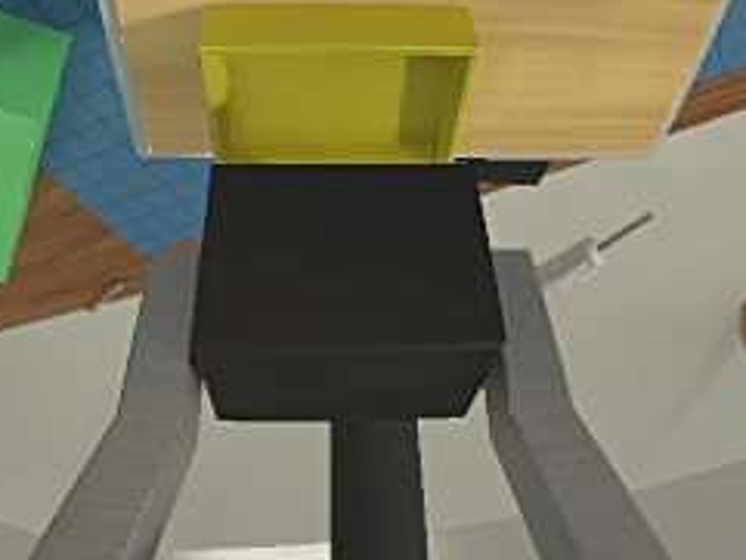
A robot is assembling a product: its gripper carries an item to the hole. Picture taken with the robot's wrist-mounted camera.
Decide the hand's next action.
It's lined up and straight, so push it straight in.
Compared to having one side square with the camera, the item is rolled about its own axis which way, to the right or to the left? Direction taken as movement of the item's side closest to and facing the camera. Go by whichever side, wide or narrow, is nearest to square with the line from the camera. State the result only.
right
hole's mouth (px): [337, 119]
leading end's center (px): [340, 213]
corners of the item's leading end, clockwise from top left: [216, 163], [467, 163], [442, 254], [231, 256]
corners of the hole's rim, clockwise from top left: [218, 62], [458, 63], [436, 169], [231, 169]
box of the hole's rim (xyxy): [218, 62, 458, 169]
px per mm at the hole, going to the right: 4.9
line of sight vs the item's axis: 53°
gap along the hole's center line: 23.4 mm
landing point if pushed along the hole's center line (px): [336, 121]
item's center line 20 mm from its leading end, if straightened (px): [343, 310]
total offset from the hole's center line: 0.5 mm
